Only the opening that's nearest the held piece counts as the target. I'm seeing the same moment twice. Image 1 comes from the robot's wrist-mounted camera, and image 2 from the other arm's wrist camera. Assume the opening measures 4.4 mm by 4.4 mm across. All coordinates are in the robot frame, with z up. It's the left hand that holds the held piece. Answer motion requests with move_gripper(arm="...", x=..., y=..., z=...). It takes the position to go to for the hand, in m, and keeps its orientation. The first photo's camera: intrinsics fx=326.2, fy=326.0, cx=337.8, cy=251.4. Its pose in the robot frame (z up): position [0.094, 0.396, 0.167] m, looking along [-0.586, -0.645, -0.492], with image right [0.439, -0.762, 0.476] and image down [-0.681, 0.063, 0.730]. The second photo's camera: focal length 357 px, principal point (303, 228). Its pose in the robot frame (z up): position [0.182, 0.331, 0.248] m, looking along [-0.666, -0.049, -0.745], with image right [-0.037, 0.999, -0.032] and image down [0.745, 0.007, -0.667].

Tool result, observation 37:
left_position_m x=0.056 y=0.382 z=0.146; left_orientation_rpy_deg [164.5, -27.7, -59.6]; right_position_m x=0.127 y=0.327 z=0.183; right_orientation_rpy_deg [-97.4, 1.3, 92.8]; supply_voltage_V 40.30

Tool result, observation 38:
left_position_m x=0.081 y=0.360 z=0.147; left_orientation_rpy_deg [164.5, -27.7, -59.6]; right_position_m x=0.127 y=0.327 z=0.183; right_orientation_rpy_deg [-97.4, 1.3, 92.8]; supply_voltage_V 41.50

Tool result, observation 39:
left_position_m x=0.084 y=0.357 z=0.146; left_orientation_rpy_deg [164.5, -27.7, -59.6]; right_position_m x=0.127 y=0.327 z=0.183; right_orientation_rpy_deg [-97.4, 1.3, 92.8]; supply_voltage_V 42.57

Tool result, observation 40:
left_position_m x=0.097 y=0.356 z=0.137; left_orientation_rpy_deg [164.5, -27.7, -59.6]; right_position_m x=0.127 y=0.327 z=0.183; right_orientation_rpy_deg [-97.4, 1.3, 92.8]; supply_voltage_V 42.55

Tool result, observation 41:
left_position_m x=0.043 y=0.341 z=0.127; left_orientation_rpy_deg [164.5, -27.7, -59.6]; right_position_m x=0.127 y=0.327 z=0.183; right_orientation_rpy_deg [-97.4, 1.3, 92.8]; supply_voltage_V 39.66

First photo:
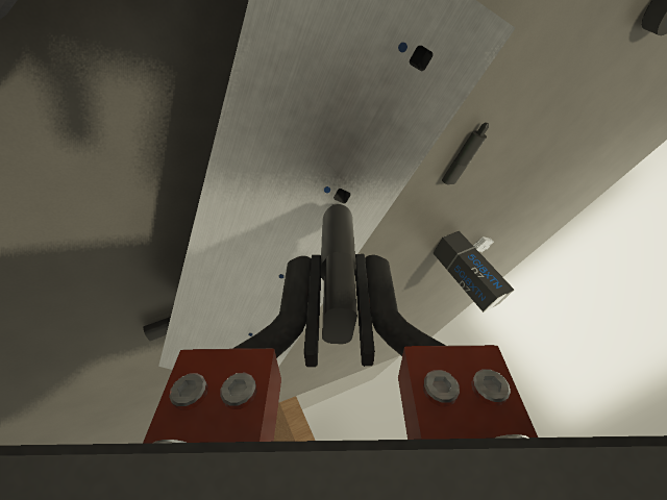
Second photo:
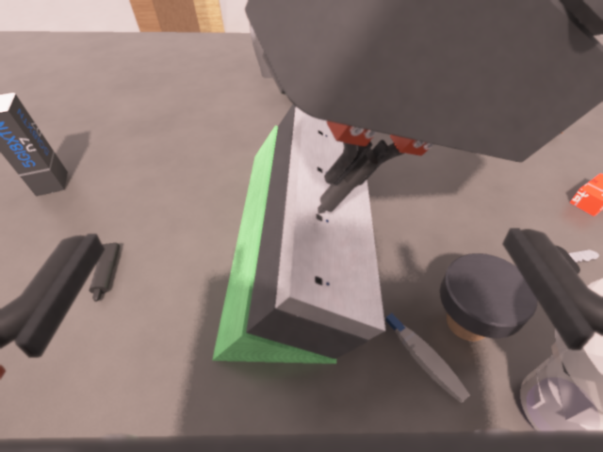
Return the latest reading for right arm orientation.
[-97.4, 1.3, 92.8]
